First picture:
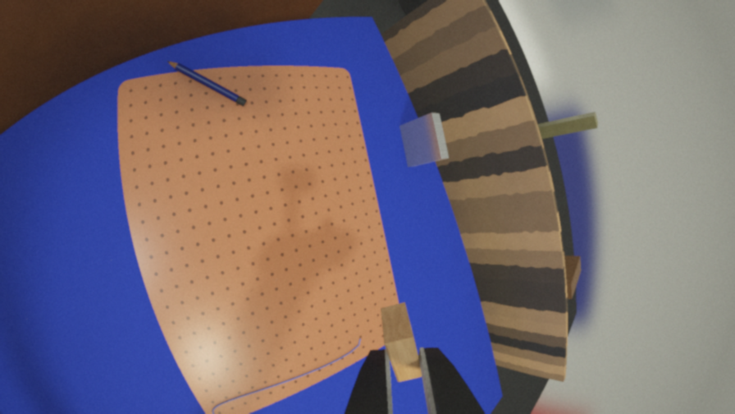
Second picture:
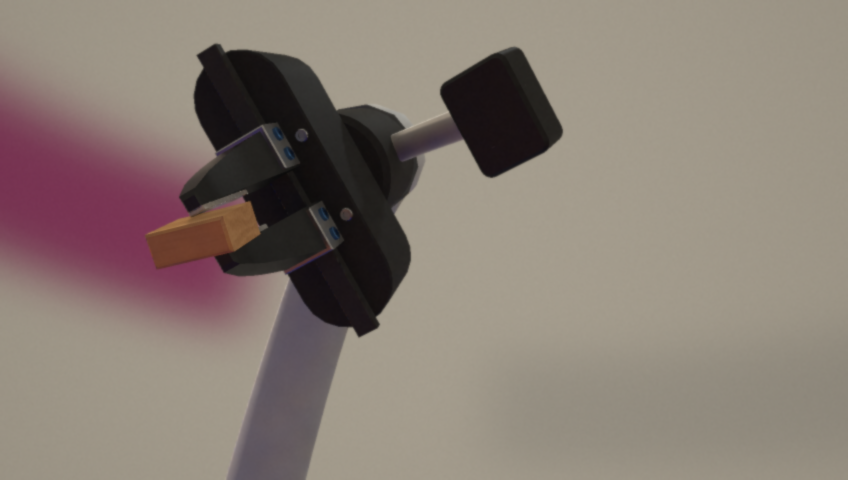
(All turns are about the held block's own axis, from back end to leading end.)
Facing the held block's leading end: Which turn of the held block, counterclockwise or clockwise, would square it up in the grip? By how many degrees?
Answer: counterclockwise, 15°
